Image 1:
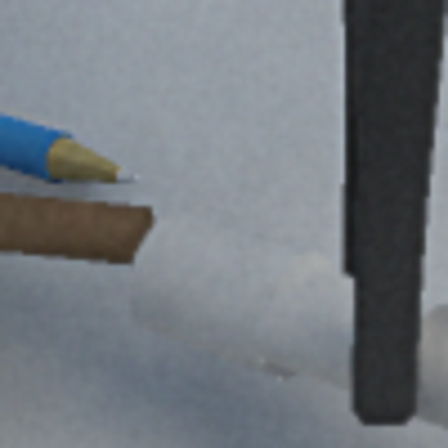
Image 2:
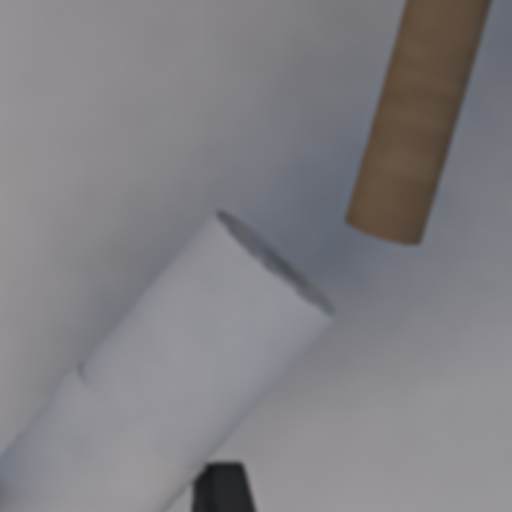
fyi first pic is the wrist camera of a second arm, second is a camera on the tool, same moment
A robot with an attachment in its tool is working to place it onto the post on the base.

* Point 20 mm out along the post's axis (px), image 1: [304, 253]
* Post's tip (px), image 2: [382, 231]

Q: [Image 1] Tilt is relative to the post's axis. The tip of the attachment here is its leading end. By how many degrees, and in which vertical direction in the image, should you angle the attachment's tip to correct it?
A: 10° down

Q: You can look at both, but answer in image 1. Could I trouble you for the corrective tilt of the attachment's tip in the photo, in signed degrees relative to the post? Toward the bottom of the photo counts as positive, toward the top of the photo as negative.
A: +10°

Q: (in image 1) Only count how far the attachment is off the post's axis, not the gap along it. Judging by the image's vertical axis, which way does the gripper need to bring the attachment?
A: Up

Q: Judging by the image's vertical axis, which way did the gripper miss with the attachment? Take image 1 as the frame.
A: Down

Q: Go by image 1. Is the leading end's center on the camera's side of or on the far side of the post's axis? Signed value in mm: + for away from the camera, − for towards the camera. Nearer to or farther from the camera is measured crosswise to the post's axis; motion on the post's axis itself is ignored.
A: -7.9

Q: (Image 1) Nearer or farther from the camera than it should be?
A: nearer
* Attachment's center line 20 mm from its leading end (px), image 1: [301, 316]
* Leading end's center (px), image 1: [168, 271]
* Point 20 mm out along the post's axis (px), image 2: [323, 424]
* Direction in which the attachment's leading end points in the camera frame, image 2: [0.62, -0.73, -0.28]
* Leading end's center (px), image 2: [277, 261]
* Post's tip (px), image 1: [146, 236]
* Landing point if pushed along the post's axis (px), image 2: [292, 208]
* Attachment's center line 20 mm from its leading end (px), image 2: [140, 417]
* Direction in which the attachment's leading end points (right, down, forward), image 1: [-0.77, -0.32, 0.56]
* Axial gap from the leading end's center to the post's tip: 5.1 mm

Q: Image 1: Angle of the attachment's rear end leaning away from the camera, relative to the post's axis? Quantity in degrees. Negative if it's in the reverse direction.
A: -24

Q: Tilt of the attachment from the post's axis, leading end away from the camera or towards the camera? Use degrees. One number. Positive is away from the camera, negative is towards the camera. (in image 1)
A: 24
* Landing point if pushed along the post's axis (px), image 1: [127, 267]
